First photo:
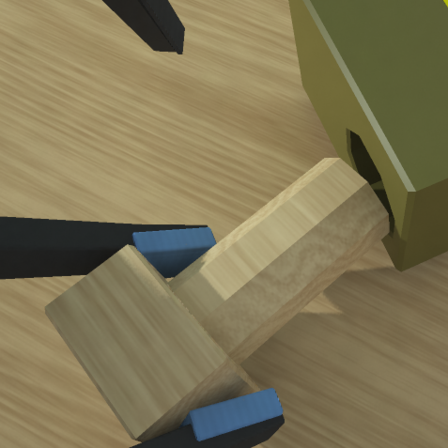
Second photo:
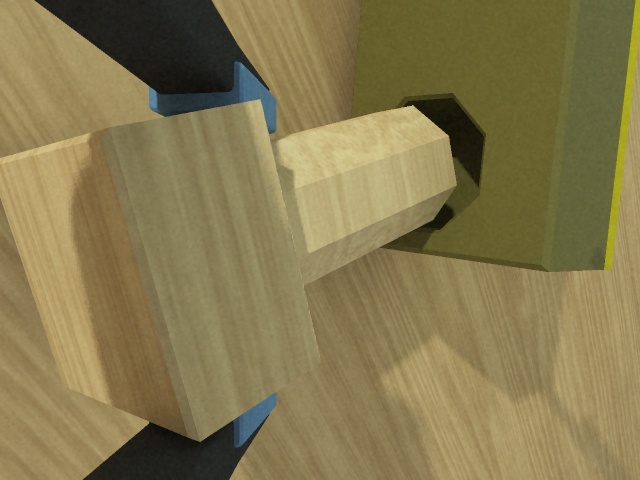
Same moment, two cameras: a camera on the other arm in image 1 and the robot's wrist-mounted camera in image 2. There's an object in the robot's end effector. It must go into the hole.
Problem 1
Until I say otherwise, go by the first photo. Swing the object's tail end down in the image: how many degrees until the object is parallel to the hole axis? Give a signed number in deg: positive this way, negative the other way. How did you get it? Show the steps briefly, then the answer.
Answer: Tip at [357, 194]
50 mm back along its center line: [230, 300]
If it were straight, that would be at [205, 258]
The difference has a component of 47.9 px down in the image
At about 3.4 px/mm, that's 47.9 / 3.4 = 14.1 mm
Its tail end leans asin(14.1 / 50) = 16° that way, so its tip points up in the image
Final answer: -16
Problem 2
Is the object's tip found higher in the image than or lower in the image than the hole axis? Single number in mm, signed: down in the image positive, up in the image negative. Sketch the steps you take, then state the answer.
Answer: Tip at [357, 194], hole at [369, 183]
Gap along the axis ≈ 4.8 mm
Pushed straight in, it lands at [370, 189]
Its miss has a component of 5.9 px down in the image
Scale that way ≈ 3.19 px/mm
Offset = 5.9 / 3.19 = 1.8 mm
Final answer: +1.8
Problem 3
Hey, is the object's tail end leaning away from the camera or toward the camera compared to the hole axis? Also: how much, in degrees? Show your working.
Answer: If it were straight, the object would be seen about 80° from end-on
It's seen about 72° from end-on
Its tail end leans 80 - 72 = 8° toward the camera, so its tip points away from the camera
Final answer: toward, 8°
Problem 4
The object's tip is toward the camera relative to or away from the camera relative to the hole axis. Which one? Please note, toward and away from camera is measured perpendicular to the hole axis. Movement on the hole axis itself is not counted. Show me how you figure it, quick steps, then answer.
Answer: The first photo: tip at [357, 194], hole at [369, 183]
The second photo: tip at [403, 166], hole at [421, 163]
Let g be the gap along the axis, d the offset away from the first photo's camera, and s the offset downward in the first photo
s ≈ 1.9 mm
In the first photo it looks 4.9 mm out along the axis: 0.98 g + 0.2 d = 4.9
In the second photo it looks 4.1 mm out along the axis: 0.58 g + 0.79 d + 0.23 s = 4.1
Solving: g = 4.8 mm, d = 1.1 mm
Final answer: away
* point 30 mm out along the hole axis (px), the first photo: [280, 220]
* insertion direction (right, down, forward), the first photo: [0.91, -0.39, 0.16]
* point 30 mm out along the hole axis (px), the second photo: [343, 148]
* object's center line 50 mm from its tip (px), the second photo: [256, 221]
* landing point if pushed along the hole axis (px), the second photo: [414, 168]
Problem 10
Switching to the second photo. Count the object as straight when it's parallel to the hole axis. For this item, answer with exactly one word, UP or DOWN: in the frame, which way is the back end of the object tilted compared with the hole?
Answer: DOWN
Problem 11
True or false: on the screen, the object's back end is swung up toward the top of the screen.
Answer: False
